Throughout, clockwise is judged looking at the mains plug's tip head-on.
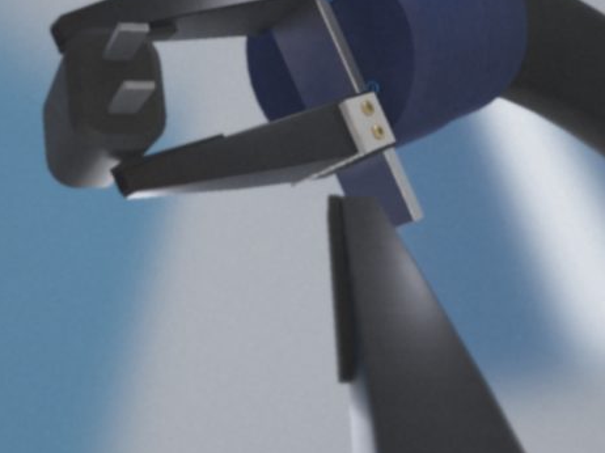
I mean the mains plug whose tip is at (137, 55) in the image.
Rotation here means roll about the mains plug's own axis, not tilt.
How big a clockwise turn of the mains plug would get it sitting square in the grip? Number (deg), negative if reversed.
-18

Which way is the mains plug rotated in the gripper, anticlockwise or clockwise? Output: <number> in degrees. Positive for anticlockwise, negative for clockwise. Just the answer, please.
-18
